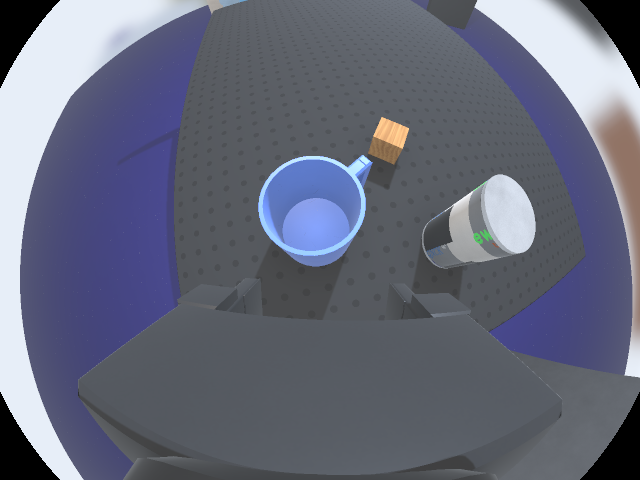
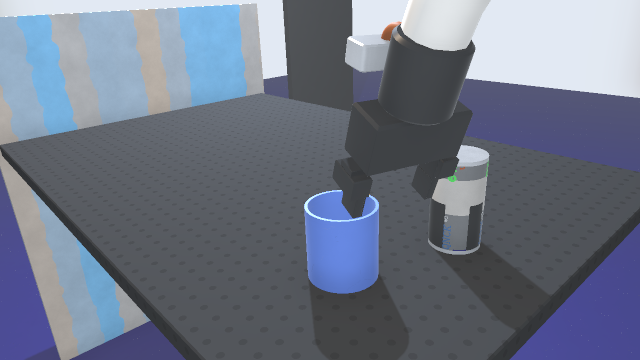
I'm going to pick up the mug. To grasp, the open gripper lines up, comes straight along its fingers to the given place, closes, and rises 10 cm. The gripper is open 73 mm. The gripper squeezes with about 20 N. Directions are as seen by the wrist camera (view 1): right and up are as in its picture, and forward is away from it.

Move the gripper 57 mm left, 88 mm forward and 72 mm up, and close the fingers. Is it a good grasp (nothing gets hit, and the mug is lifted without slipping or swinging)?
Yes

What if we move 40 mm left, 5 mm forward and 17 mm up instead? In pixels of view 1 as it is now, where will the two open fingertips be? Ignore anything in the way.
[204, 266] and [317, 273]

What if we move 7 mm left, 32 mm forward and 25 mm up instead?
[262, 251] and [365, 255]
